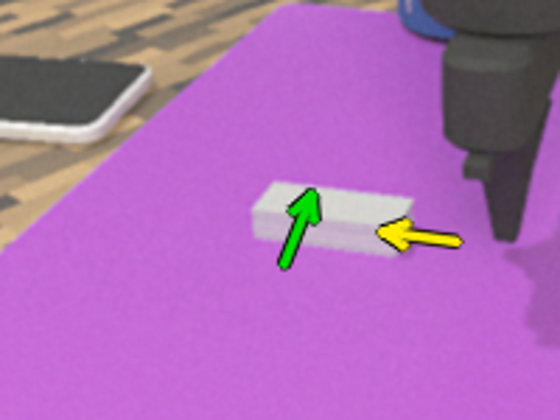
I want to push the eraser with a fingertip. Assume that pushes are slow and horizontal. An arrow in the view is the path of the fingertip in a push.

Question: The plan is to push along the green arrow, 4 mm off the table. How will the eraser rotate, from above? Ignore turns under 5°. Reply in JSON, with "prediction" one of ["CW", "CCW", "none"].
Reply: {"prediction": "CW"}
